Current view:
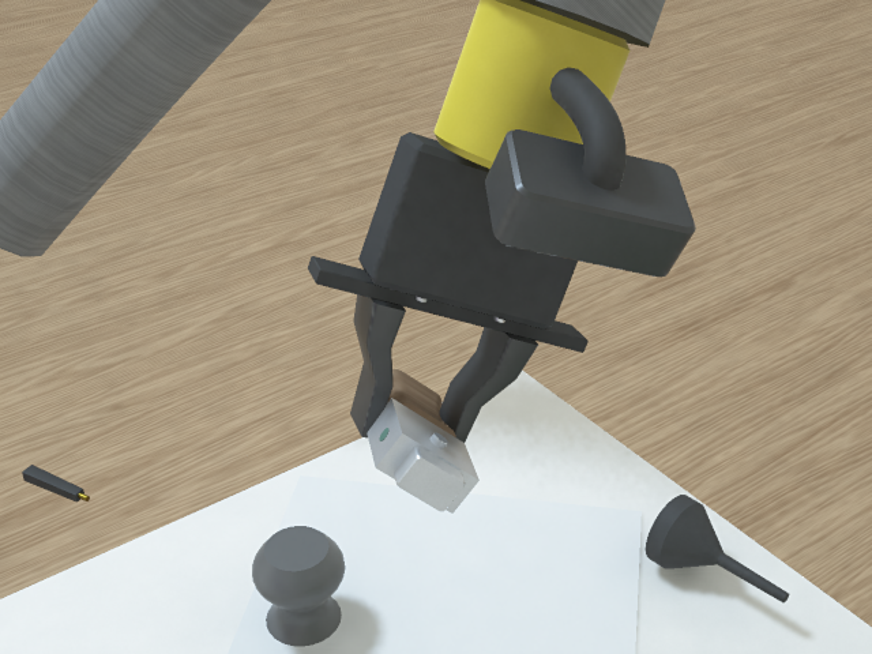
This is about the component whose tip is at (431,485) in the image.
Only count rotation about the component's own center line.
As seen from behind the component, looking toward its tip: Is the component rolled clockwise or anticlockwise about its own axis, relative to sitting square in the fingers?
Anticlockwise
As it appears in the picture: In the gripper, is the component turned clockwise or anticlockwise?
Clockwise
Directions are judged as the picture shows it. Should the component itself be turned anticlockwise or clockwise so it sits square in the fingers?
Anticlockwise
